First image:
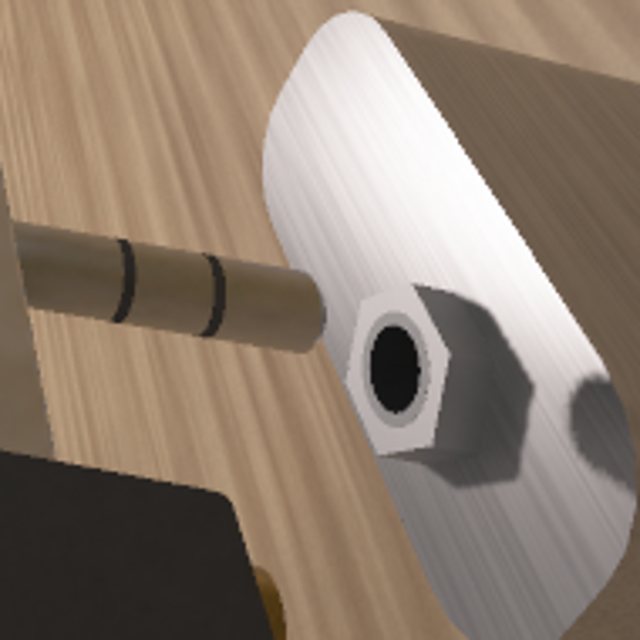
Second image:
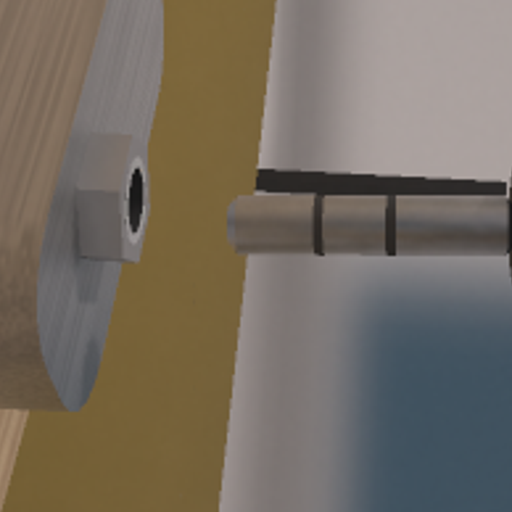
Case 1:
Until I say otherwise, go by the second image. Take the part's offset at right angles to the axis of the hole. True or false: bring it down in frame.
False
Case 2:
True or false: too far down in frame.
True
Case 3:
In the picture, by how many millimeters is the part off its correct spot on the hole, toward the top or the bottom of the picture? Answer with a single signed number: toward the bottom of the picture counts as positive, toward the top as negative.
+2.0 mm
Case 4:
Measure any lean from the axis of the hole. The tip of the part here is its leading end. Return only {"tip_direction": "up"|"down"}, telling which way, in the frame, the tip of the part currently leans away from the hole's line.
{"tip_direction": "down"}
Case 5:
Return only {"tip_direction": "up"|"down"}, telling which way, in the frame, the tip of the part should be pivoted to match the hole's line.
{"tip_direction": "up"}
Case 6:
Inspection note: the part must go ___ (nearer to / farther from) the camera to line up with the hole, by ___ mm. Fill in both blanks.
Nearer to, 3.2 mm
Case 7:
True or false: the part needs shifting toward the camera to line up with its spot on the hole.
True
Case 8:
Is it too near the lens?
No
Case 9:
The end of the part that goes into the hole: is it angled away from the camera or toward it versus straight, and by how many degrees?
Away from the camera, 2°
